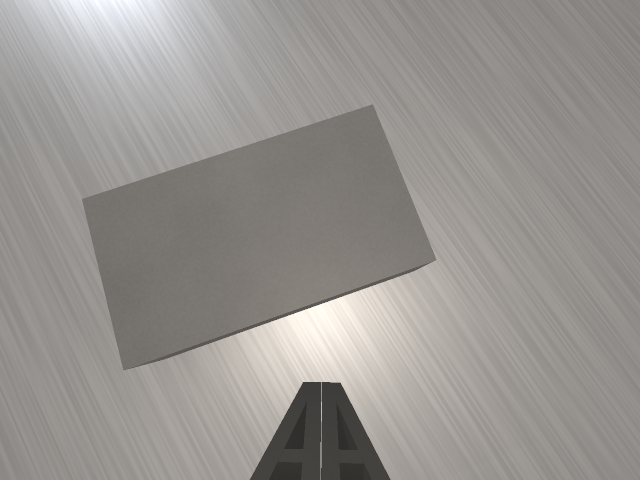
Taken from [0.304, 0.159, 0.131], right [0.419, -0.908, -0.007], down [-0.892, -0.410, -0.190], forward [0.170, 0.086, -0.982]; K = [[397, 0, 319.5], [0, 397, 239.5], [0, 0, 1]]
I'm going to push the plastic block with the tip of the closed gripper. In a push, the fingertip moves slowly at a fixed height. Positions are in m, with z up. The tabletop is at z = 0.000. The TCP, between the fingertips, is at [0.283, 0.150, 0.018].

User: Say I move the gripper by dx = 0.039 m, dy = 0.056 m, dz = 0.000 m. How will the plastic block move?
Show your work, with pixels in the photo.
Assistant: The push goes from [321, 402] to [205, 194].
In the photo, it goes mostly up.
The center of mass is at [263, 238].
The push's line passes left of the center of mass.
Pushing up, left of the center of mass, turns it clockwise.
Answer: It slides, and turns clockwise by about 40° (seen from above).

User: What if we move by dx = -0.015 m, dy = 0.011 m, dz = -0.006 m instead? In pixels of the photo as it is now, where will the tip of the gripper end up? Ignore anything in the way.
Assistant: [262, 432]
